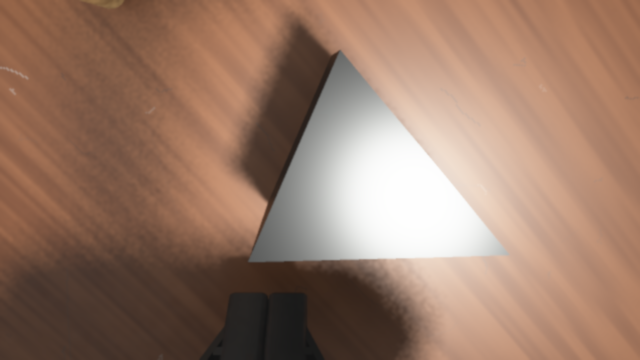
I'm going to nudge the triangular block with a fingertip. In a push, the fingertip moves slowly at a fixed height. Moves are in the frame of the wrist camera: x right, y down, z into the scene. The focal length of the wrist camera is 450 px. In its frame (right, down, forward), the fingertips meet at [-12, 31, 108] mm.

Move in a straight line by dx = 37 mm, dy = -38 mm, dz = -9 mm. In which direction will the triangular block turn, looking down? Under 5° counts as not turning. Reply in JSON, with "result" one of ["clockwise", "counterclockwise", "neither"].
{"result": "counterclockwise"}

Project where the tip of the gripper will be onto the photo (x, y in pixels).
[435, 148]
